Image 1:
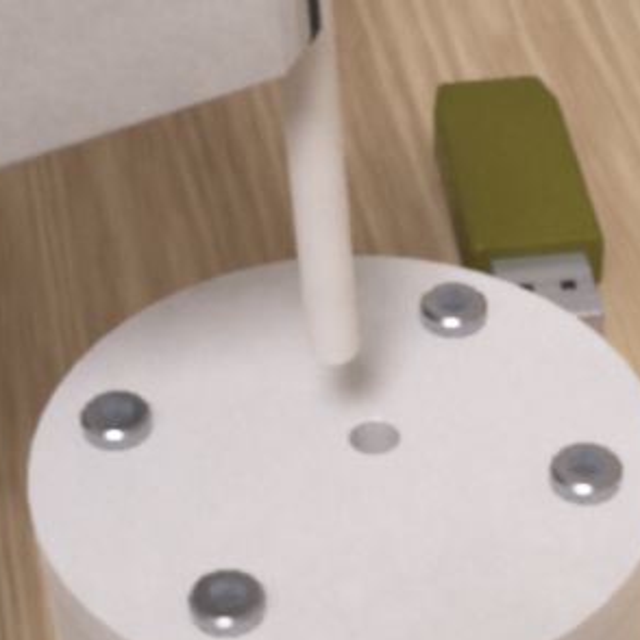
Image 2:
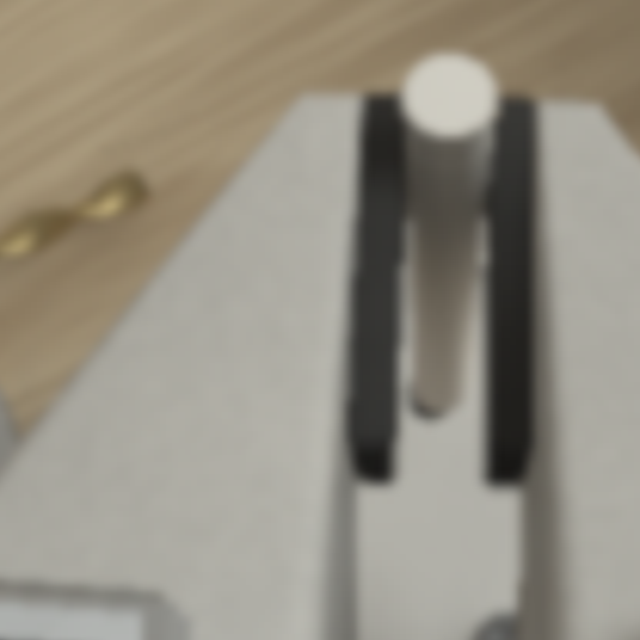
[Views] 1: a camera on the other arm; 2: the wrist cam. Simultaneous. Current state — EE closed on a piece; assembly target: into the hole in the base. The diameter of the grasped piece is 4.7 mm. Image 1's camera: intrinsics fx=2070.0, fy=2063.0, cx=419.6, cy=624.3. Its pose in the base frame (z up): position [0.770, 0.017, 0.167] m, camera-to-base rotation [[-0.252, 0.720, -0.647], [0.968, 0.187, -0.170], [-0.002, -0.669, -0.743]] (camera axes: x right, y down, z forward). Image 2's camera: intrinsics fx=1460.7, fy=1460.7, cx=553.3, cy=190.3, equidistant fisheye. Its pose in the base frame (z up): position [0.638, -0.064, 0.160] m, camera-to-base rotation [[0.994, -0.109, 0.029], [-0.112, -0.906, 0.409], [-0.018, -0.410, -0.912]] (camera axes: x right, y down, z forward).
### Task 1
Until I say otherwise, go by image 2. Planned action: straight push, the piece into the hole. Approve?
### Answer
Not yet. Swing the piece's back end 5° left, pivoting on its bottom. Move the piece 1.2 mm left and 3.4 mm away from the camera. Then slide it straight in.
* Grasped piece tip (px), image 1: (333,346)
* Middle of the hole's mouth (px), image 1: (374,436)
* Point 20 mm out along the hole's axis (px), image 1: (370,271)
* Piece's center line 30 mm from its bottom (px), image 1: (308,83)
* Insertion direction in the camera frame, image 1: [0.00, 0.67, 0.74]
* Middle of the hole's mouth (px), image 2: (429,394)
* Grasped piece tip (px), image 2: (441,386)
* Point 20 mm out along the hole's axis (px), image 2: (405,324)
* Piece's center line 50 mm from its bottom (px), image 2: (449,110)
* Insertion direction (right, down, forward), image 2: [0.02, 0.41, 0.91]
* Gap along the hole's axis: 12.3 mm
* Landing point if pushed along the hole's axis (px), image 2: (453,424)
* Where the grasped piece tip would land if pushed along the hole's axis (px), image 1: (338,444)

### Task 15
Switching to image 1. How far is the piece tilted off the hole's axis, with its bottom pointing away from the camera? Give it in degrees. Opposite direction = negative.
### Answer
5
